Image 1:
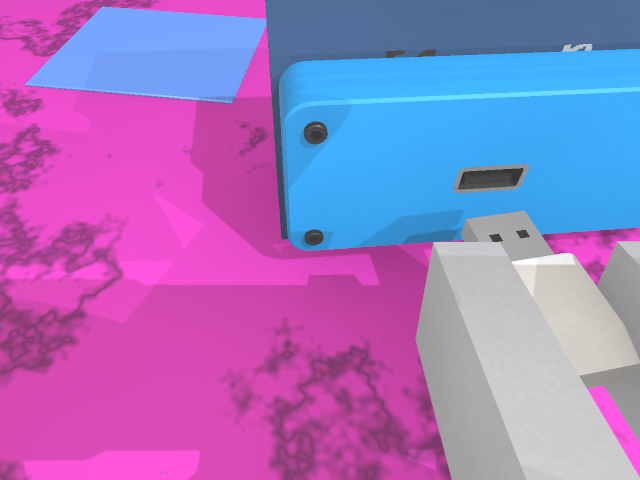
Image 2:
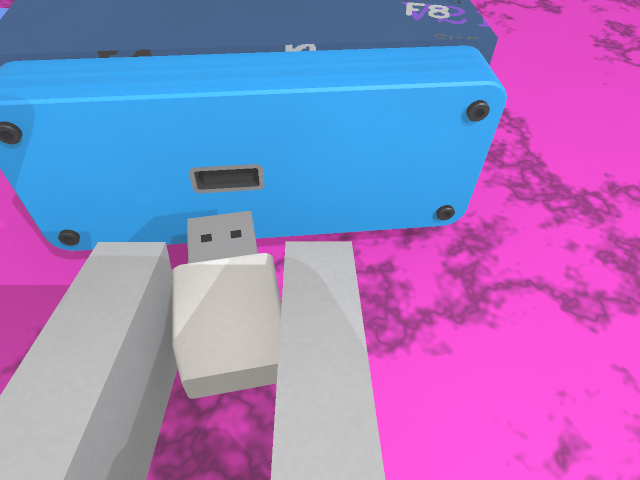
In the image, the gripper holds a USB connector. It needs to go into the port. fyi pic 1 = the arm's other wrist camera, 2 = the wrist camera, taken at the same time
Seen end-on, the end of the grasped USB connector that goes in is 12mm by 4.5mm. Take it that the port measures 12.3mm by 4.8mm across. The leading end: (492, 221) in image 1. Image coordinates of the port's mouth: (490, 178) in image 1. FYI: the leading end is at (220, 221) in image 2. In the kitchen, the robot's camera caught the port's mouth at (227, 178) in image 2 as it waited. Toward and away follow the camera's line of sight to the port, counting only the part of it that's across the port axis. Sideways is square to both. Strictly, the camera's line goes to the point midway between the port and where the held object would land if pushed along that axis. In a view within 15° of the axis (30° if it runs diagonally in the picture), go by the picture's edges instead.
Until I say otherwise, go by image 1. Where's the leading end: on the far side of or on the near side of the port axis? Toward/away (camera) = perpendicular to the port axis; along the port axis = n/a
far side
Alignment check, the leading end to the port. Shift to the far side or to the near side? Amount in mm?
near side, 2.1 mm
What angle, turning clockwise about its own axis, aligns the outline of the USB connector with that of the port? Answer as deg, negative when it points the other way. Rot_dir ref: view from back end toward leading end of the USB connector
0
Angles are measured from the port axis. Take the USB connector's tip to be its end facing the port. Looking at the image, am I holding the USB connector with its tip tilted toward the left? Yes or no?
Yes
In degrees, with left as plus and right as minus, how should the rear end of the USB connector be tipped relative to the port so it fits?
+5°
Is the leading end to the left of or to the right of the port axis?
left
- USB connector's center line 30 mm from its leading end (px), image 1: (578, 365)
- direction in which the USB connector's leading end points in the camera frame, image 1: [-0.20, -0.74, 0.64]
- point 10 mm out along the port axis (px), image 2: (226, 215)
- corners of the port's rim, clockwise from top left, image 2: (193, 171), (257, 167), (259, 186), (197, 189)
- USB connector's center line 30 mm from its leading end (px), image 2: (233, 365)
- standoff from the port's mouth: 8.2 mm
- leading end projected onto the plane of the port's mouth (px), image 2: (222, 192)
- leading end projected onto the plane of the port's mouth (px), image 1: (478, 192)
